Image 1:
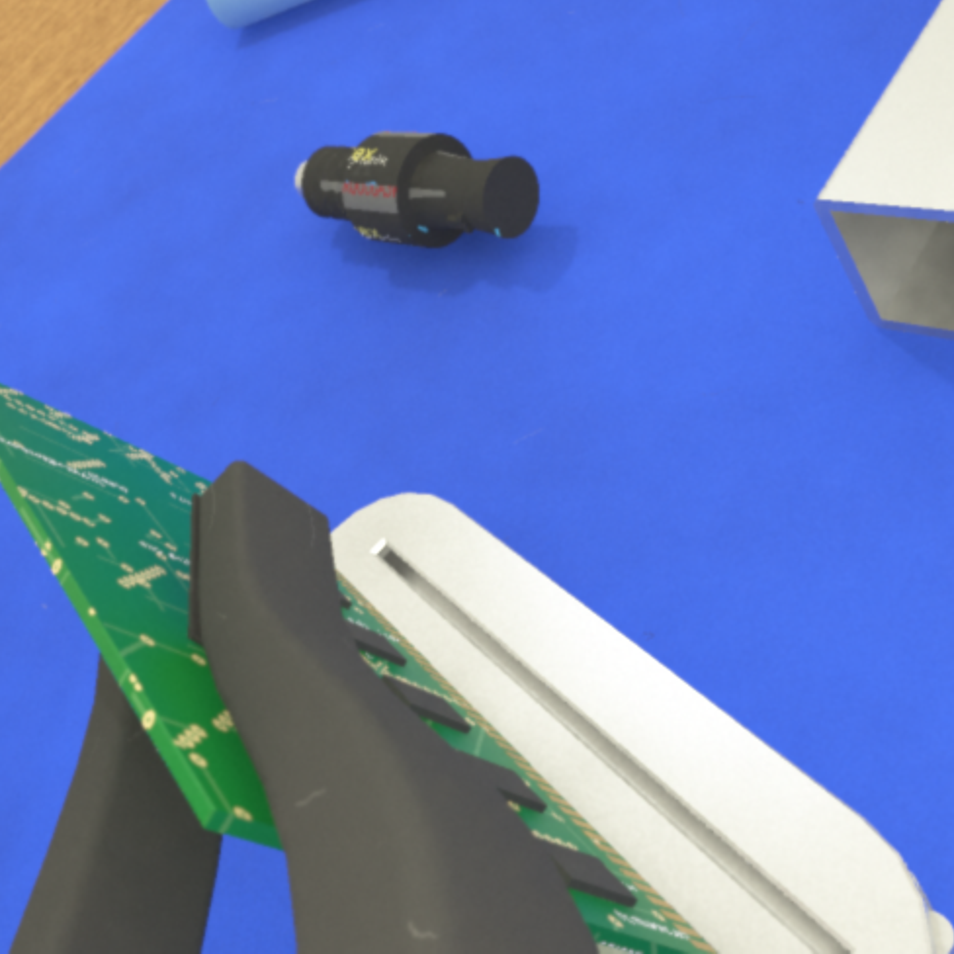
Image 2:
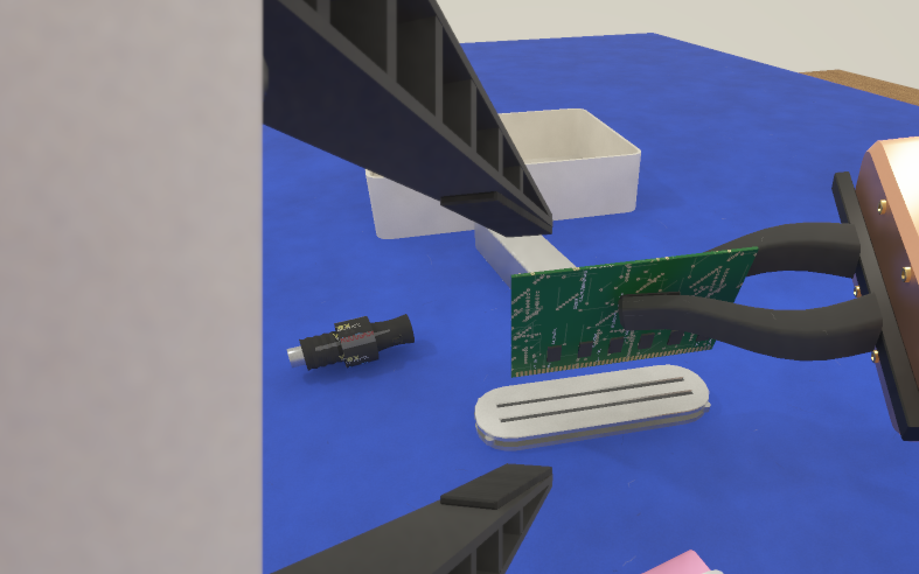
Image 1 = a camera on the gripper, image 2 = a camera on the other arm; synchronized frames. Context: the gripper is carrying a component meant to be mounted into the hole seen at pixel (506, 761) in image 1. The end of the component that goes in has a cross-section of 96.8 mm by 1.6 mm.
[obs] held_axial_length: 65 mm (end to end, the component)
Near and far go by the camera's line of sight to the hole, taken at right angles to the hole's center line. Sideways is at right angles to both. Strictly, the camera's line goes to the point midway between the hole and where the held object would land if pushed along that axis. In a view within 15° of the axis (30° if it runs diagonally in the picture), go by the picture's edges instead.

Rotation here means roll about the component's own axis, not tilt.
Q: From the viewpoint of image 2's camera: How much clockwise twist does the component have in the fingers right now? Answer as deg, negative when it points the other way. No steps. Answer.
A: -19
